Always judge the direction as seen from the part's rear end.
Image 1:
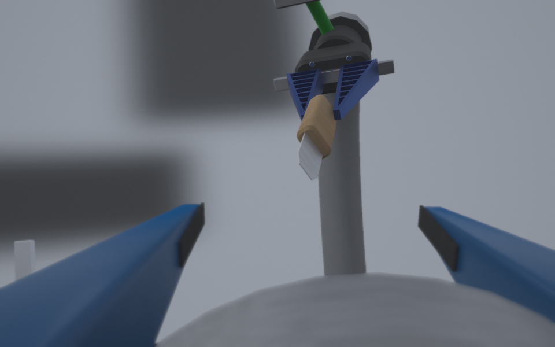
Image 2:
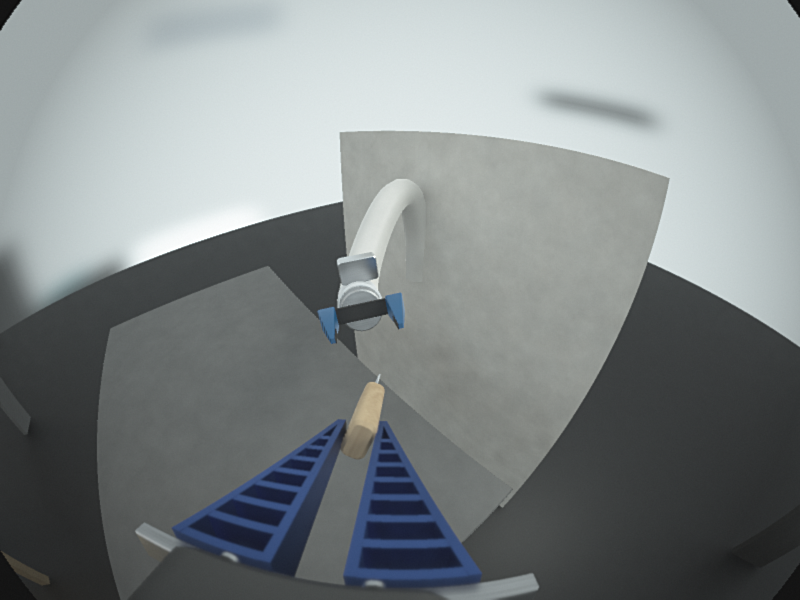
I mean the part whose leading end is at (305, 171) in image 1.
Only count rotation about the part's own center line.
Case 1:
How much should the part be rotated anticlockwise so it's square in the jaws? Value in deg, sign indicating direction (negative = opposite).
+25
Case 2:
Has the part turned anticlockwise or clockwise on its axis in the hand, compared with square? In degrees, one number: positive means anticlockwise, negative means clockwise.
-25
